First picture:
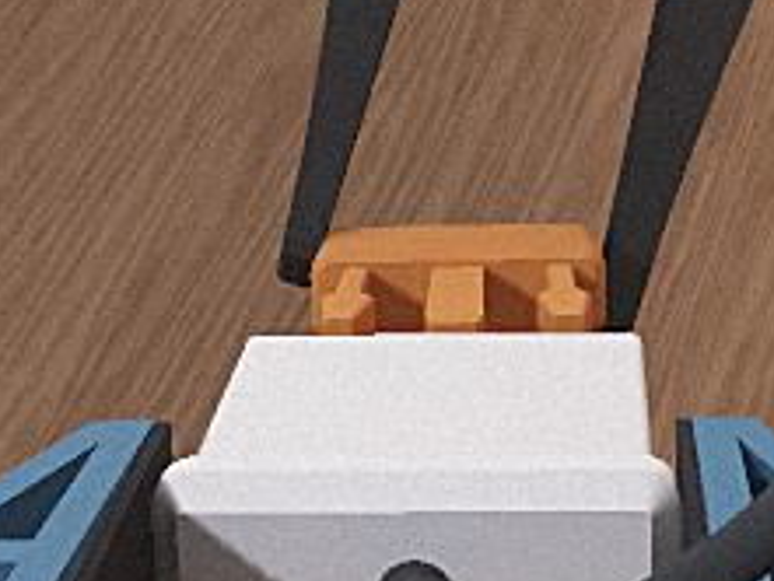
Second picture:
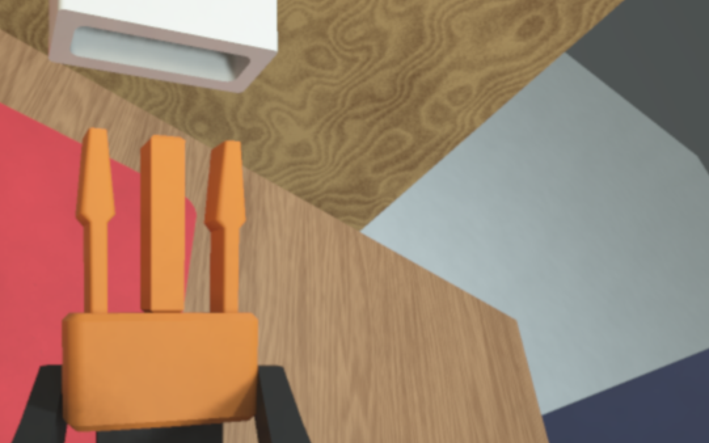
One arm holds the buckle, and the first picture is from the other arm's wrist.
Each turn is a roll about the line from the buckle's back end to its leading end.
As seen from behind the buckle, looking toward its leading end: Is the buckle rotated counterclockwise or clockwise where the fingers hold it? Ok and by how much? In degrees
Clockwise, 17 deg
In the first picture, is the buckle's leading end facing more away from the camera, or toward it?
Toward
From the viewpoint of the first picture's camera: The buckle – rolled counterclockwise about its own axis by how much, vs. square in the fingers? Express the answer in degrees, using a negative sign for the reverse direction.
17
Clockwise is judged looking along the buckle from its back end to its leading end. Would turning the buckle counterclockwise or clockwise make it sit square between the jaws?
Counterclockwise
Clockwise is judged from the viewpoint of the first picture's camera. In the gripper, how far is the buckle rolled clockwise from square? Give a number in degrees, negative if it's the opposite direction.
-17
